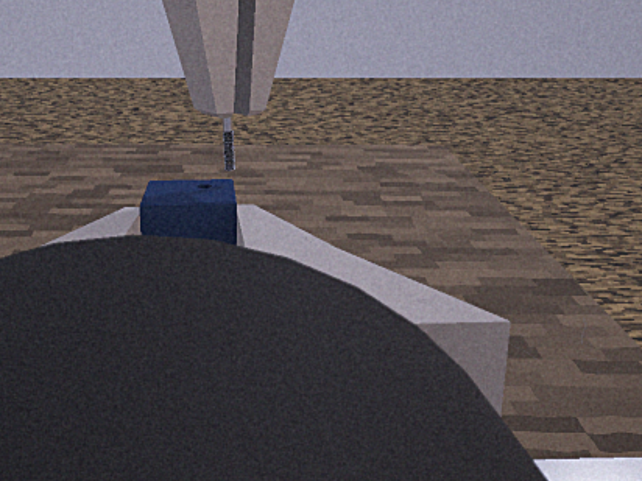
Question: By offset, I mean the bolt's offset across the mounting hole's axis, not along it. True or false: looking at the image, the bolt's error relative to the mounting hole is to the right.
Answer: True

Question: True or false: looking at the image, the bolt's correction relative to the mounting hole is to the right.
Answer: False

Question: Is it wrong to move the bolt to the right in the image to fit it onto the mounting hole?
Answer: Yes
